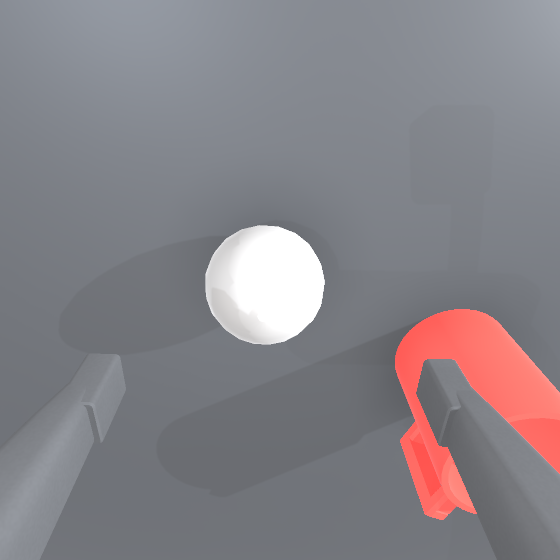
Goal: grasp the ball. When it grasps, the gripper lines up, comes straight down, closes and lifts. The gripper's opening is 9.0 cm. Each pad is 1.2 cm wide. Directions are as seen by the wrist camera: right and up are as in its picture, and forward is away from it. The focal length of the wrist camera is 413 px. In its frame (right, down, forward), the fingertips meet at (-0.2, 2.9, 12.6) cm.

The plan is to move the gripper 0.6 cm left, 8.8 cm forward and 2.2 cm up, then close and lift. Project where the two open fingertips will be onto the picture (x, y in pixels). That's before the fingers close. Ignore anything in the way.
(177, 291) and (351, 294)

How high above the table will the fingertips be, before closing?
3.5 cm

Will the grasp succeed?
Yes
